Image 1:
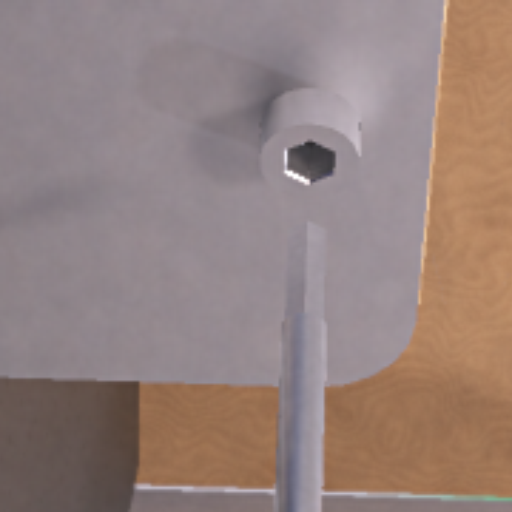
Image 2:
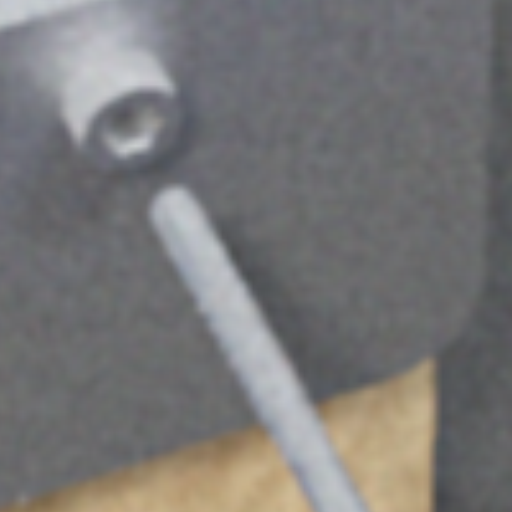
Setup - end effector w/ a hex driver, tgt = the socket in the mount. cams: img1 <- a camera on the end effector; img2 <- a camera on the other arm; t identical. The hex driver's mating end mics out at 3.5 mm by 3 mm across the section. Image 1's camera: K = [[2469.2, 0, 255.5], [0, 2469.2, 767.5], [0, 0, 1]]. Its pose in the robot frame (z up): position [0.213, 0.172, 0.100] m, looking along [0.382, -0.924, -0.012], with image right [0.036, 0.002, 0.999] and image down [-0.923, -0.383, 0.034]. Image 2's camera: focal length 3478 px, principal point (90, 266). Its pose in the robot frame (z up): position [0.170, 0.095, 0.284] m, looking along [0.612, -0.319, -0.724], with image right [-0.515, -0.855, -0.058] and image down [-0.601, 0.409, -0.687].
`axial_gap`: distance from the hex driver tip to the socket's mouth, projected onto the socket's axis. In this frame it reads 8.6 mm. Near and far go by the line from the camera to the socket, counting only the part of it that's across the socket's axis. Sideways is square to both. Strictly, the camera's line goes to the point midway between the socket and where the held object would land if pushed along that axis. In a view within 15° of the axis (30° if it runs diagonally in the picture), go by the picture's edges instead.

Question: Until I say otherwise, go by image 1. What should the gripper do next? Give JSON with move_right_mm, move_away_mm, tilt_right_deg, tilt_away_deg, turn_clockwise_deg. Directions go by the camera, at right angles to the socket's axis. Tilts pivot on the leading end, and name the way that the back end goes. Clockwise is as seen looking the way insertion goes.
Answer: {"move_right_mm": 0.0, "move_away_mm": 0.3, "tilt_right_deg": 0, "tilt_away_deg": 0, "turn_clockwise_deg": 0}
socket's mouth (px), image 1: (309, 162)
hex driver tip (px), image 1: (307, 235)
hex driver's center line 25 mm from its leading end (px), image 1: (298, 477)
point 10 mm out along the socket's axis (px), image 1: (306, 250)
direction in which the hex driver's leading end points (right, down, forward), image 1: [0.04, -0.84, 0.55]
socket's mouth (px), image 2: (132, 128)
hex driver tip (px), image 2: (170, 203)
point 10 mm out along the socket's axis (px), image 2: (181, 214)
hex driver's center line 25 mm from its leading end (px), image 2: (301, 439)
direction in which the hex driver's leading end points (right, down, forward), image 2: [-0.35, -0.67, 0.66]
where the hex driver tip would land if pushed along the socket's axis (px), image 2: (128, 129)
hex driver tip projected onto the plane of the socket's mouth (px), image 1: (309, 159)
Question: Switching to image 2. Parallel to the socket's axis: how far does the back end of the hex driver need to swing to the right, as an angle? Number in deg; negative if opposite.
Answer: 0
